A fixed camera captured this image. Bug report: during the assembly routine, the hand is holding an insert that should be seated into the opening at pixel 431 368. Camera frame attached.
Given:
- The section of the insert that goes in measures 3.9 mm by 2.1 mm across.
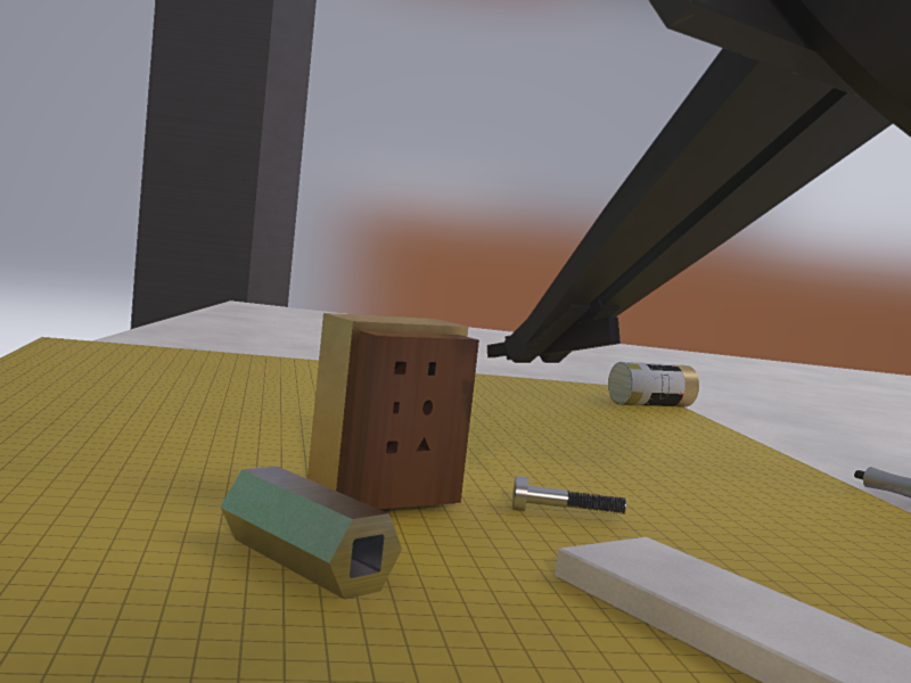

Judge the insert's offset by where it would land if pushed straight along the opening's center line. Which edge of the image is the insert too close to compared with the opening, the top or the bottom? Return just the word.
top

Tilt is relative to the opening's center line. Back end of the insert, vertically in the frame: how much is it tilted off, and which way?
15.8°, up

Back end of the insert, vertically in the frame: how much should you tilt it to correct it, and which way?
15.8°, down

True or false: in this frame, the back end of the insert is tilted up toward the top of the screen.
True

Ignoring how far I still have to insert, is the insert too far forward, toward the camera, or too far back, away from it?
It's too far forward.

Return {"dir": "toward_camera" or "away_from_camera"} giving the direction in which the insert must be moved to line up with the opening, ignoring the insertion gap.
{"dir": "away_from_camera"}
